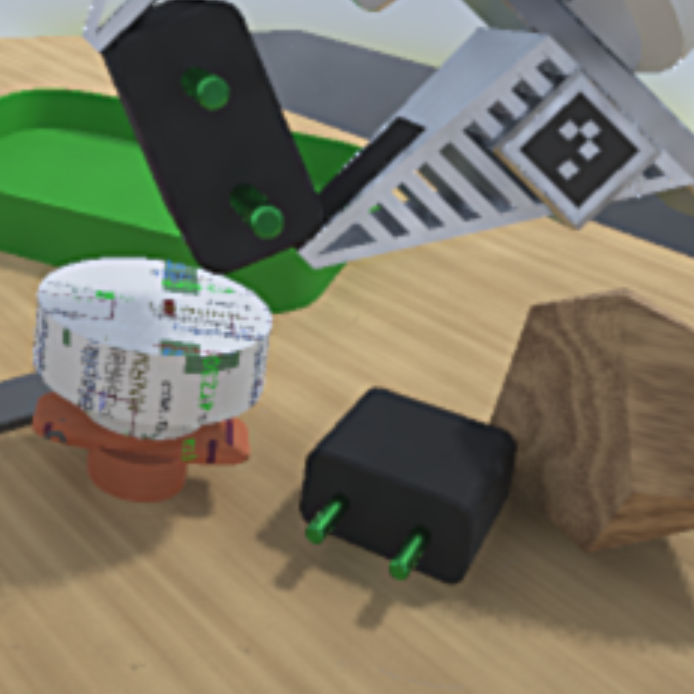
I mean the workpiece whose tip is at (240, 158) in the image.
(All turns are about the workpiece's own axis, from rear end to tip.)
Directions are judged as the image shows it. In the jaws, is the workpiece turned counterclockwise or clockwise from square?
clockwise
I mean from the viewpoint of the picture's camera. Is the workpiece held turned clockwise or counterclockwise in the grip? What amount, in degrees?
22.0° clockwise
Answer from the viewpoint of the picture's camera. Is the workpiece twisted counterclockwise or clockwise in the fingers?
clockwise
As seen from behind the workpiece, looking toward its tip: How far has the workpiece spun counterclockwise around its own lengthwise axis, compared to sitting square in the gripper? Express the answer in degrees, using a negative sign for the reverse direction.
22.0
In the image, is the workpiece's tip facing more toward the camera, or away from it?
toward
